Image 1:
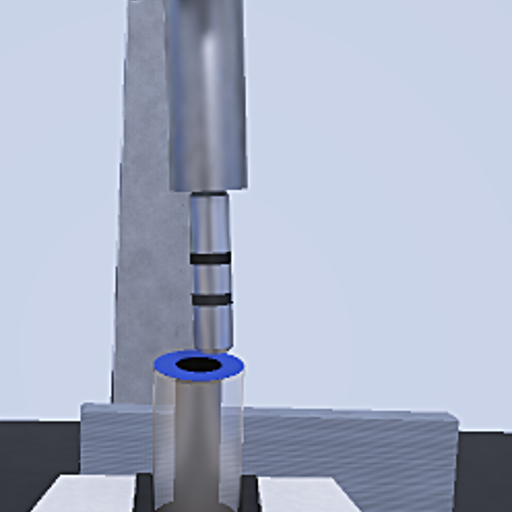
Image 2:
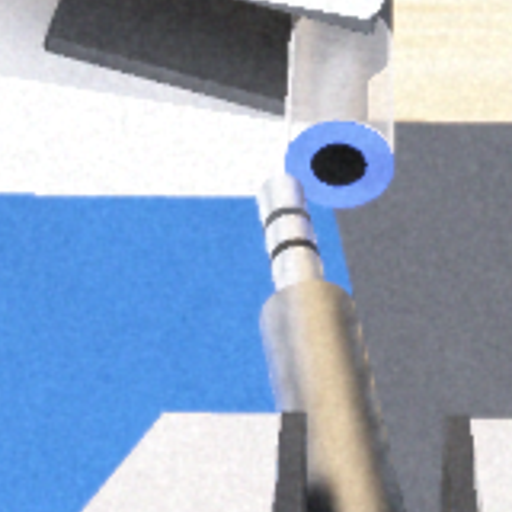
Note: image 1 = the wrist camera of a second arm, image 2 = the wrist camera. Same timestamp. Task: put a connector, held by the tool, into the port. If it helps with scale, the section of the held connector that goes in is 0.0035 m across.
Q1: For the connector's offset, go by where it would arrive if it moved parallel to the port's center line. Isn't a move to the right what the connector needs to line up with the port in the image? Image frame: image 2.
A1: Yes

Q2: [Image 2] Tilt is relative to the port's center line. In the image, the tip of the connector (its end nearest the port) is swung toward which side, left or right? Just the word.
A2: left

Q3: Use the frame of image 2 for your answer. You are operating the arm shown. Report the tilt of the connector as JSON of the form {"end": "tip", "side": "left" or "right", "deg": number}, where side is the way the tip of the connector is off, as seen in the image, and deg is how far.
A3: {"end": "tip", "side": "left", "deg": 10}
